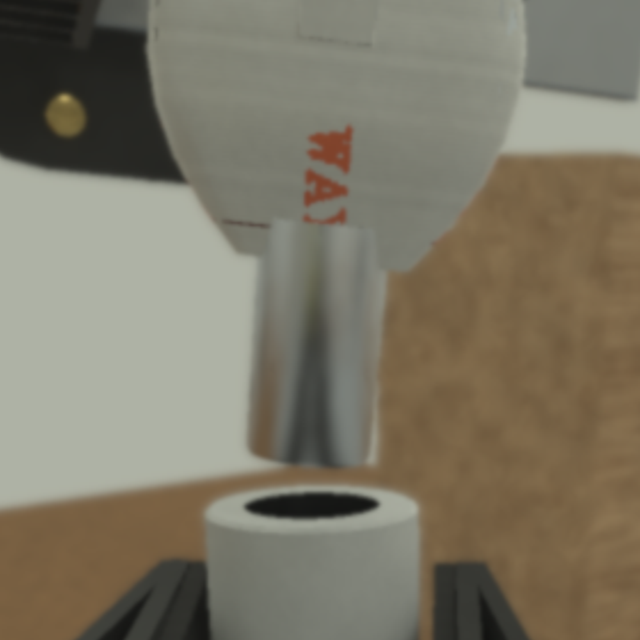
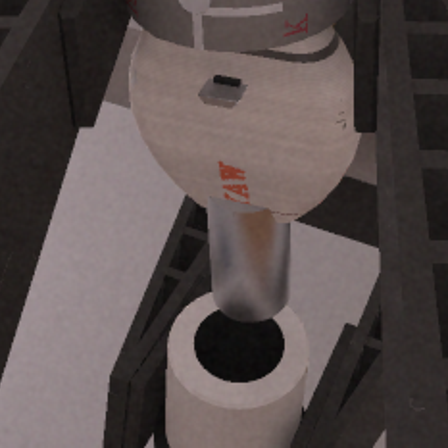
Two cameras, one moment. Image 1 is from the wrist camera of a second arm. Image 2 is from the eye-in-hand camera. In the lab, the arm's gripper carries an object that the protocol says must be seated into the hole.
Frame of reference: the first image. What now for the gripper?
Swing the object's back end 6 deg left and 2 deg away from the camera, pivoting on its tip. Move the object 4.1 mm away from the camera. Then guide it straight in.
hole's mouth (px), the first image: (312, 504)
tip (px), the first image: (308, 454)
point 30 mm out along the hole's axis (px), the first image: (300, 139)
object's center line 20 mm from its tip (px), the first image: (326, 203)
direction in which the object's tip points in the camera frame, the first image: [-0.10, 0.95, 0.30]
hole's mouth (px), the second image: (239, 342)
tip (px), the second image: (252, 292)
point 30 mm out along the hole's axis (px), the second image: (254, 173)
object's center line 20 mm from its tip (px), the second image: (247, 173)
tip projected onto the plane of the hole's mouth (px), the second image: (249, 318)
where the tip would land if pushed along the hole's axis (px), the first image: (310, 514)
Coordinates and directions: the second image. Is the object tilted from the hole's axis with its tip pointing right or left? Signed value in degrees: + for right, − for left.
5
